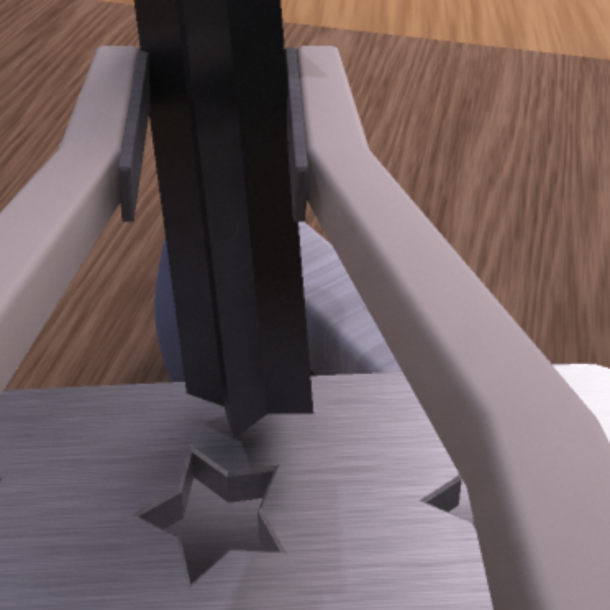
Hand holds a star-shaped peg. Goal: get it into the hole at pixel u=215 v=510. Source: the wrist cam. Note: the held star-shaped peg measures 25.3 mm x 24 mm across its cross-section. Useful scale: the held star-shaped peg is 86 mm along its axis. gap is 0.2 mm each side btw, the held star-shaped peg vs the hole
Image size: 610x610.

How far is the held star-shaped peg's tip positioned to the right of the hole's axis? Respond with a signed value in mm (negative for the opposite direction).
8.3
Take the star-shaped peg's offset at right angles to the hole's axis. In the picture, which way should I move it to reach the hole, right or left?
left
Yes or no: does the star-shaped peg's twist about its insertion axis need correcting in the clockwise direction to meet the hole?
No
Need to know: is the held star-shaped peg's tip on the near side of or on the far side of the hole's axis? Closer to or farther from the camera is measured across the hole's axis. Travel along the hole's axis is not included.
Far side
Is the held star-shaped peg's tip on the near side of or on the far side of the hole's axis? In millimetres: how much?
19.4 mm to the far side
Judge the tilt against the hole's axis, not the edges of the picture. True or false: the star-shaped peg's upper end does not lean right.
true
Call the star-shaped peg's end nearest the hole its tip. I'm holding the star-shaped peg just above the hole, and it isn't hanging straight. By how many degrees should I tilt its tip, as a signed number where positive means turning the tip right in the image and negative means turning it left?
-3°
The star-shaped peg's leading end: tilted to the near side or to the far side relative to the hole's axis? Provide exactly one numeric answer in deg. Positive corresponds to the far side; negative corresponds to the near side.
-7
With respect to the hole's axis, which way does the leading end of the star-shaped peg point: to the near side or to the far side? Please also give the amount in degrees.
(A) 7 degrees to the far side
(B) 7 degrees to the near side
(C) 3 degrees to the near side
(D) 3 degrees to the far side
B
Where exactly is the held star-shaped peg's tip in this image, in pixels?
[255, 388]
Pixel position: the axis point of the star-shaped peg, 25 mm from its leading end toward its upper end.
[243, 278]
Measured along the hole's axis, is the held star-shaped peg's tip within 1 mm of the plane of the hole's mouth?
No
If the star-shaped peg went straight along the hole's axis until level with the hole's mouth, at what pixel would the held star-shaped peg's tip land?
[256, 419]
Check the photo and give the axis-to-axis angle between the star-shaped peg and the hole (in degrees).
8
